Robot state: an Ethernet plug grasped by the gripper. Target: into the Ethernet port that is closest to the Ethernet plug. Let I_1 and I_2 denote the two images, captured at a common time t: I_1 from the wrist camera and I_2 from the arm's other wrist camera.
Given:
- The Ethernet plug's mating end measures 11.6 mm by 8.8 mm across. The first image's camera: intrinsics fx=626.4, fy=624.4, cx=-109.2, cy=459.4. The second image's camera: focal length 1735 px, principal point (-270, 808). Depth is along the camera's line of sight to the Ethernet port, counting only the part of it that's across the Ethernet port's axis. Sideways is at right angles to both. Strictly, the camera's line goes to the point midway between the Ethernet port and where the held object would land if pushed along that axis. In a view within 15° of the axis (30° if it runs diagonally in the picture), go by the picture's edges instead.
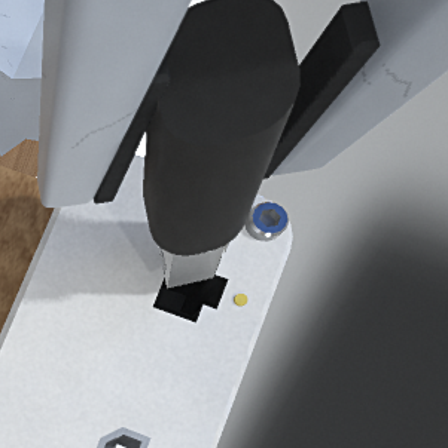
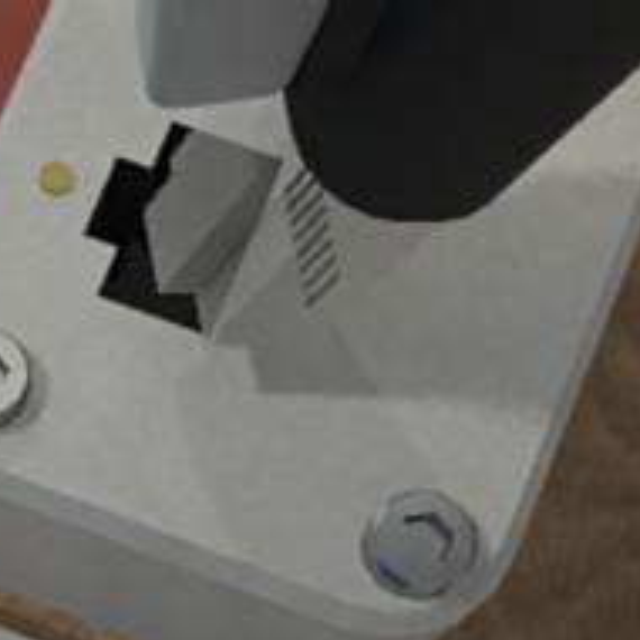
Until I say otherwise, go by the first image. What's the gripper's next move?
Tilt the Ethernet plug's back end 9.7° to the right and 12.7° further from the camera, pivoting on its tip. Roll it 30.3° clockwise, as seen from its back end. Move the Ethernet plug 3.8 mm to the right and 1.7 mm nearer to the camera. Then guide it straight in.
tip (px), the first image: (182, 248)
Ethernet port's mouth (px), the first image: (187, 281)
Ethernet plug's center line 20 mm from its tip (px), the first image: (197, 183)
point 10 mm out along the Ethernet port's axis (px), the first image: (213, 251)
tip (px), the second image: (239, 253)
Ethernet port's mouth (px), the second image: (190, 227)
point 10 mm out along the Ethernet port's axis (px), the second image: (224, 135)
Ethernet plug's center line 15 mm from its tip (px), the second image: (384, 91)
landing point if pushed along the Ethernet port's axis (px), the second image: (225, 285)
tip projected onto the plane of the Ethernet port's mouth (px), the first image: (173, 260)
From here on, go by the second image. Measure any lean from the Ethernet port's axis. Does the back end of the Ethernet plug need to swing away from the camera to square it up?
No
